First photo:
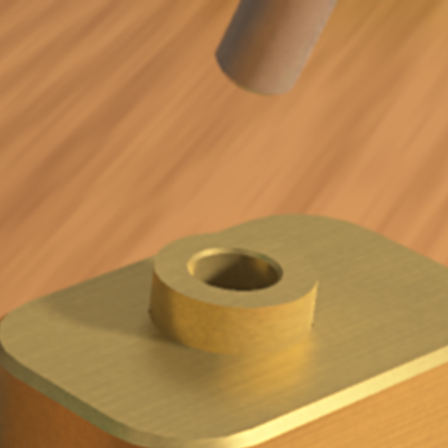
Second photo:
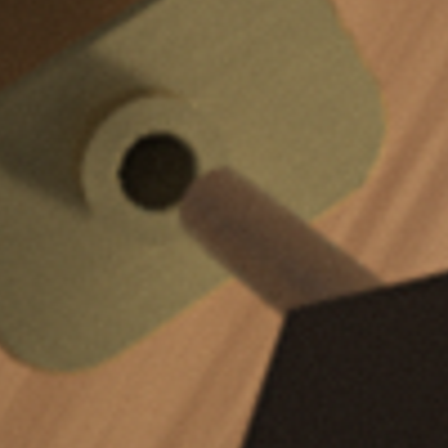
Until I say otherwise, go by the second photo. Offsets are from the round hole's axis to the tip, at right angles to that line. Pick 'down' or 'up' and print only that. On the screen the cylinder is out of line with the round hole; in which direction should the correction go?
down

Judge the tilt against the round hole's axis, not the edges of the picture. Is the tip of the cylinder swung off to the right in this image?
No.

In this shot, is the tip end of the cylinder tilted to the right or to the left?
It's tilted to the left.

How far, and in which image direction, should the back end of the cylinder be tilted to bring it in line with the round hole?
14° to the left

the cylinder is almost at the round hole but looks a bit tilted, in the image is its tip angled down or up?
its tip is angled up.

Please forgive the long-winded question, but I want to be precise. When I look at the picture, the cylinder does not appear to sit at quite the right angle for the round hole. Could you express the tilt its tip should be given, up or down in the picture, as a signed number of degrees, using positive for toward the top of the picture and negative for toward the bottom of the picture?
-12°
